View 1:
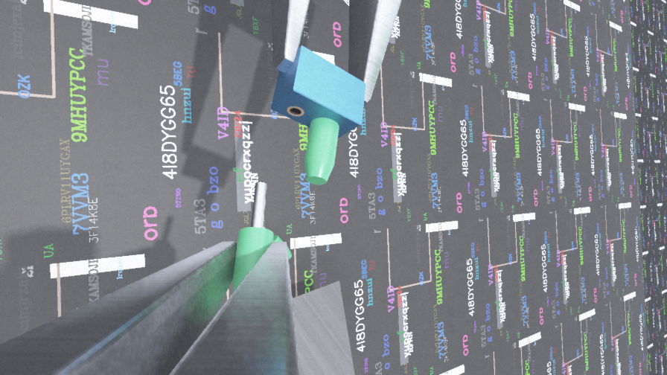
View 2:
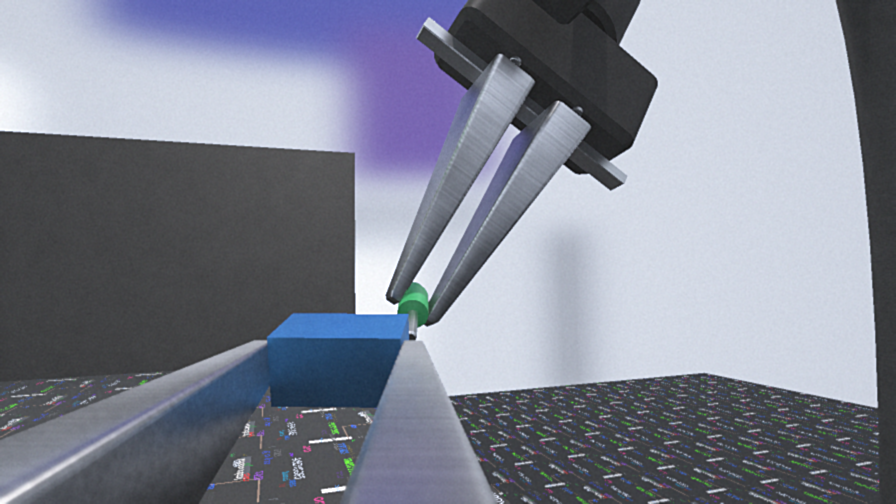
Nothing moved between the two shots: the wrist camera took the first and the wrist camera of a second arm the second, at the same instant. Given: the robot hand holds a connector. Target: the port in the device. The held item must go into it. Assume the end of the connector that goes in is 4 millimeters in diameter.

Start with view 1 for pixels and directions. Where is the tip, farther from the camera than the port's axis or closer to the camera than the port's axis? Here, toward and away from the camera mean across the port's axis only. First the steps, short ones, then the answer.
View 1: tip at (261, 183), port at (295, 111)
View 2: tip at (410, 337), port at (381, 352)
Let g be the gap along the axis, d the offset away from view 1's camera, and s the offset to the right in view 1
s ≈ -6.7 mm
In view 1 it looks 25.9 mm out along the axis: 0.84 g + 0.54 d + 0.01 s = 25.9
In view 2 it looks 7.6 mm out along the axis: 0.38 g - 0.93 d + 0.02 s = 7.6
Solving: g = 28.7 mm, d = 3.4 mm
Final answer: Farther
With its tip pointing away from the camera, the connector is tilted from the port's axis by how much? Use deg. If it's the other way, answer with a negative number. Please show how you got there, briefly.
If it were straight, the connector would be seen about 68° from end-on
It's seen about 63° from end-on
Its back end leans 68 - 63 = 5° closer to the camera, so its tip points farther from the camera
Final answer: 5
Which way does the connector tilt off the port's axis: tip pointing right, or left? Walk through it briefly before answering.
Tip at (261, 183)
20 mm back along its center line: (255, 239)
If it were straight, that would be at (249, 240)
The difference has a component of 6.1 px right
At about 3.2 px/mm, that's 6.1 / 3.2 = 1.9 mm
Its back end leans asin(1.9 / 20) = 5° that way, so its tip points left
Final answer: Left
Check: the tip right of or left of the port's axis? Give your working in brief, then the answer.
Tip at (261, 183), port at (295, 111)
Gap along the axis ≈ 28.7 mm
Pushed straight in, it lands at (276, 112)
Its miss has a component of 18.6 px left
Scale that way ≈ 2.77 px/mm
Offset = 18.6 / 2.77 = 6.7 mm
Final answer: Left
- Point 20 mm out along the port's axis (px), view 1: (286, 160)
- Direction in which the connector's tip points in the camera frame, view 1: [0.01, -0.89, 0.46]
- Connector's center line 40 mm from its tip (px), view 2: (414, 291)
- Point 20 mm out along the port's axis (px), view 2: (391, 328)
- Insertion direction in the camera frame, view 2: [-0.02, 0.17, -0.99]
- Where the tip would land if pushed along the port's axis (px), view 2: (400, 373)
